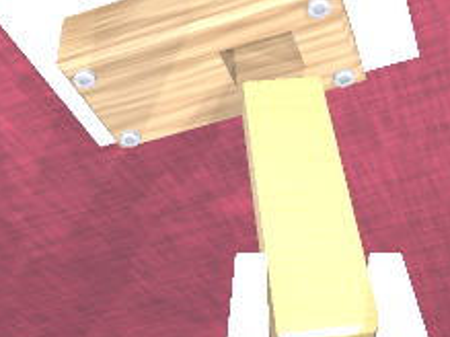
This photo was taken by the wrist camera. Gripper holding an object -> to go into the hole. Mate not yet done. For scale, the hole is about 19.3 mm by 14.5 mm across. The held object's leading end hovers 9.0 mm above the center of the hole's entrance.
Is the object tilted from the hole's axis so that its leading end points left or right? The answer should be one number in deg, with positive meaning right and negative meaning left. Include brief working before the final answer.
Leading end at [279, 95]
50 mm back along its center line: [313, 276]
If it were straight, that would be at [307, 278]
The difference has a component of 6.4 px right
At about 4.94 px/mm, that's 6.4 / 4.94 = 1.3 mm
Its tail end leans asin(1.3 / 50) = 1° that way, so its leading end points left
So: -1
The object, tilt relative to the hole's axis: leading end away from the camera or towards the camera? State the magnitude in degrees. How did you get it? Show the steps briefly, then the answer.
If it were straight, the object would be seen about 48° from end-on
It's seen about 48° from end-on
Its tail end leans 48 - 48 = 0°
So: 0°
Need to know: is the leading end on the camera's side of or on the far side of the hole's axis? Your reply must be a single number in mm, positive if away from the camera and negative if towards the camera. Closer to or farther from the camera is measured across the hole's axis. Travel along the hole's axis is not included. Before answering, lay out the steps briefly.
Leading end at [279, 95], hole at [263, 60]
Gap along the axis ≈ 9.0 mm
Pushed straight in, it lands at [276, 69]
Its miss has a component of 11.1 px away from the camera
Scale that way ≈ 2.68 px/mm
Offset = 11.1 / 2.68 = 4.1 mm
So: +4.1
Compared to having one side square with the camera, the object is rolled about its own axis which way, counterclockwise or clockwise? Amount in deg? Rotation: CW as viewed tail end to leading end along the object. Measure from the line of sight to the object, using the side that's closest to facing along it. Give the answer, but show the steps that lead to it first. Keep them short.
Across its leading end, its midline runs from [247, 97] to [312, 92]
Square to the camera, that would run from [247, 101] to [312, 89]
So it's rolled about 9° clockwise
So: 9° clockwise
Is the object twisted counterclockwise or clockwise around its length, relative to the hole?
Clockwise
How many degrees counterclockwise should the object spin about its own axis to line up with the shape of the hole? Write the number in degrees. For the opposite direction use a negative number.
+19
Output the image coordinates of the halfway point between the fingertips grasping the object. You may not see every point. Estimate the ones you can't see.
[316, 271]
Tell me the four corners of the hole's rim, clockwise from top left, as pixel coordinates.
[218, 52], [291, 30], [306, 68], [237, 88]
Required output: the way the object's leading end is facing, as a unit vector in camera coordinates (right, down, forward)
[-0.11, -0.70, 0.71]
